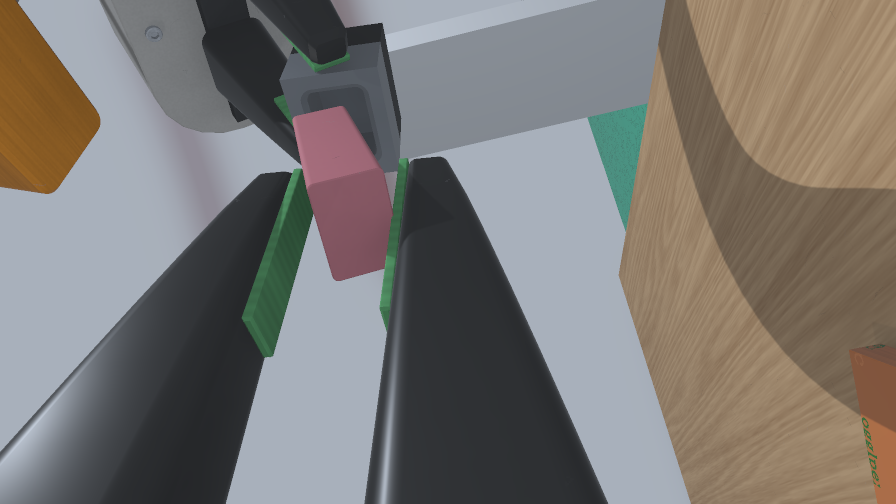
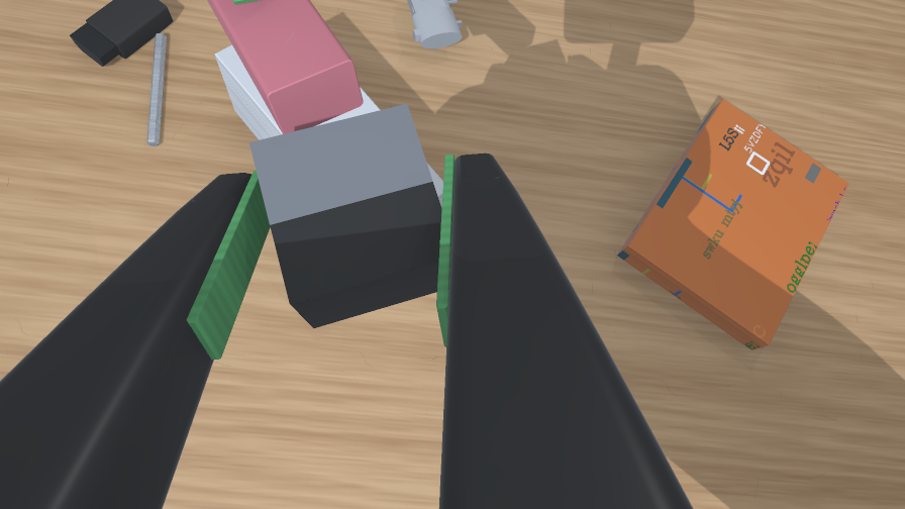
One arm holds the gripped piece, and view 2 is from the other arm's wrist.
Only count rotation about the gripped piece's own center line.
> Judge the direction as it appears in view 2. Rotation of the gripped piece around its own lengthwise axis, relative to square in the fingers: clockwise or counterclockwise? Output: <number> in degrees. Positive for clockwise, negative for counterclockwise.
3

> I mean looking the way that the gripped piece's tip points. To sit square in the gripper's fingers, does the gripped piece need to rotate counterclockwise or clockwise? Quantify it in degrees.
3° clockwise

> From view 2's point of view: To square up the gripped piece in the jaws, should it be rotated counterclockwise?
yes

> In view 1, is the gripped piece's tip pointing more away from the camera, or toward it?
away
